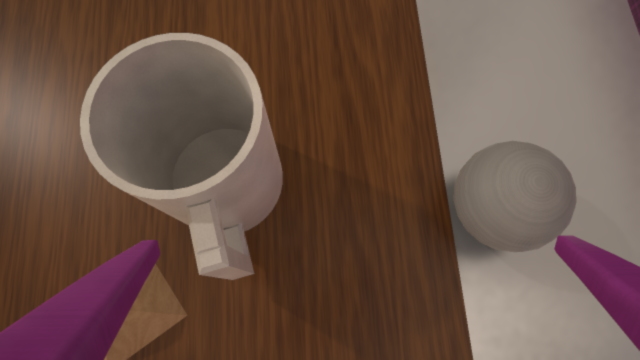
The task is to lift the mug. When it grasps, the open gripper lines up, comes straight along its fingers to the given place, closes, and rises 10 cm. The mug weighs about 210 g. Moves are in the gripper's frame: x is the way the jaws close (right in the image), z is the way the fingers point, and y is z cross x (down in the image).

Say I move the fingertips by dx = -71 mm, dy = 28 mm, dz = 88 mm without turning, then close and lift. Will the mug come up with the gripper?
Yes.

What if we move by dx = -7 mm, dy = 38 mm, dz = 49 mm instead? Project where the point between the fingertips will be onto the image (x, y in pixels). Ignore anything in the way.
[324, 257]

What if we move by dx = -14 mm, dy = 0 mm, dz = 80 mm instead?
[306, 138]

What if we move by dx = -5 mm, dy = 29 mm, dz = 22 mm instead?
[331, 283]
